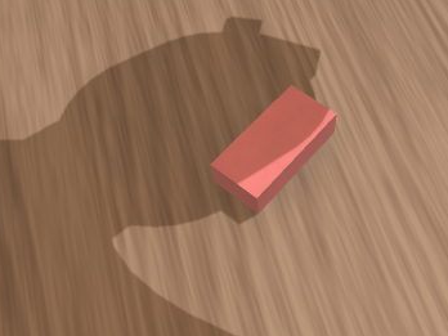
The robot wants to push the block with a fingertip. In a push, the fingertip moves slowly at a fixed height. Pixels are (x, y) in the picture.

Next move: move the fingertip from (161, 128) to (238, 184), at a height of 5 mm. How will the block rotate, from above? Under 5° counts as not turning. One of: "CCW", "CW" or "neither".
CCW
